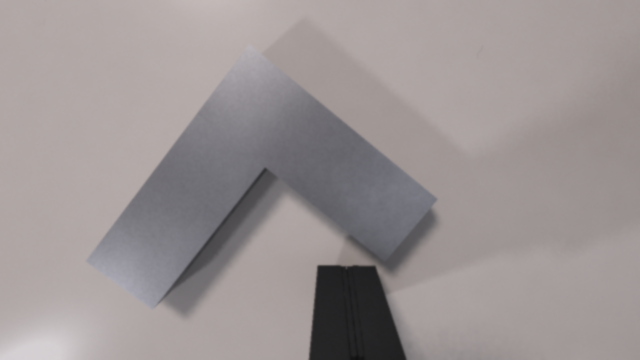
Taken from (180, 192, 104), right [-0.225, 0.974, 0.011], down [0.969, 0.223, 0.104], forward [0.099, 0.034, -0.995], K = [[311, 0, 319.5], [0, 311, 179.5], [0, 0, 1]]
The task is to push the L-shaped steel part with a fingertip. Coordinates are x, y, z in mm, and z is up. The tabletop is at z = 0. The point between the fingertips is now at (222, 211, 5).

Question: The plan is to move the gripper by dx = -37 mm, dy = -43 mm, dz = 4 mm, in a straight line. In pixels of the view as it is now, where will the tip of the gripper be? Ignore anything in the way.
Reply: (237, 147)

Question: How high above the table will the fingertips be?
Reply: 9 mm

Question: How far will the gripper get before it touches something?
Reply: About 15 mm

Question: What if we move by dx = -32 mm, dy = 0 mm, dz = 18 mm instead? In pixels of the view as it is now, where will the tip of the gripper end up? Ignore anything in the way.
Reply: (380, 201)
